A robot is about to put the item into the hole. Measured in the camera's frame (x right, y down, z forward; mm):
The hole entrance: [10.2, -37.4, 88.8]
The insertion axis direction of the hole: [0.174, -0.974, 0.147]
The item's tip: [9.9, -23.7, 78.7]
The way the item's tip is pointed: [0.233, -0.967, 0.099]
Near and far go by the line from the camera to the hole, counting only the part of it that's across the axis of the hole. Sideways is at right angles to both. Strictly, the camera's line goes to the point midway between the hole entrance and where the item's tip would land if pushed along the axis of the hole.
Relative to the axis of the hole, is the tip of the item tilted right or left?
right

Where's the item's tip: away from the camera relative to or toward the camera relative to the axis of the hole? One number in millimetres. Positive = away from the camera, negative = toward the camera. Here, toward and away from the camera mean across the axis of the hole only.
-8

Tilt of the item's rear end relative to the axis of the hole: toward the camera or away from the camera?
away

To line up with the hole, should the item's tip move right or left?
left
